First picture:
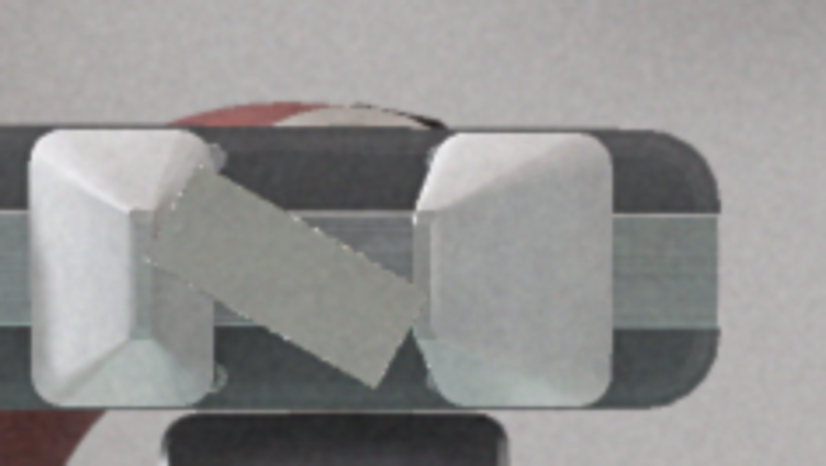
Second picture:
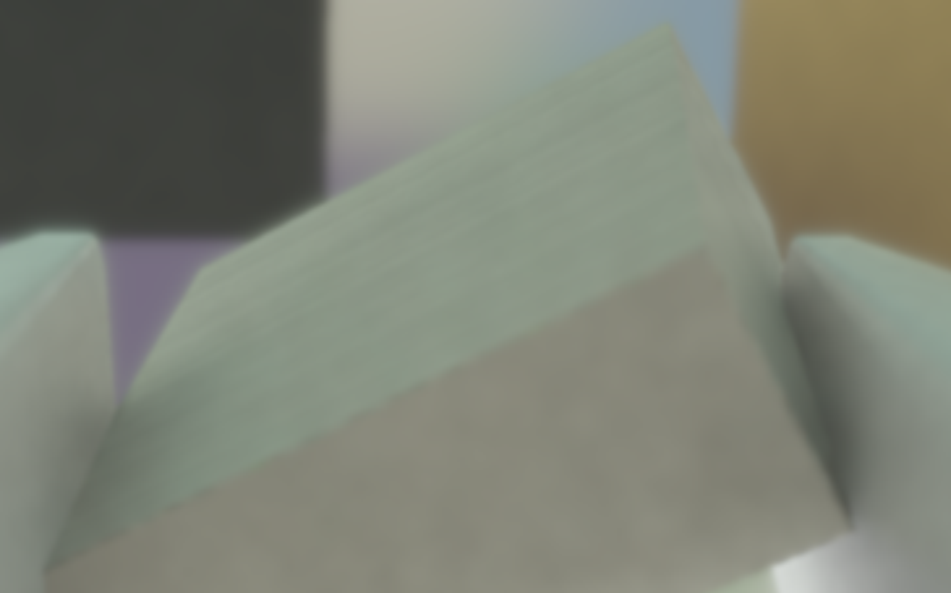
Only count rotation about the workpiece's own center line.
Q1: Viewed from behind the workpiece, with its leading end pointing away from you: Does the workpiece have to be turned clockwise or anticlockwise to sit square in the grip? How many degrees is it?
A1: clockwise, 29 degrees
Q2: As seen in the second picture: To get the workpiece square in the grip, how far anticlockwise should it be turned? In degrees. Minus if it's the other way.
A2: -29
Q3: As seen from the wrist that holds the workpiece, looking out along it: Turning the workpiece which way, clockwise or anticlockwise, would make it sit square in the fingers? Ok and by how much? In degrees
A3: clockwise, 29 degrees
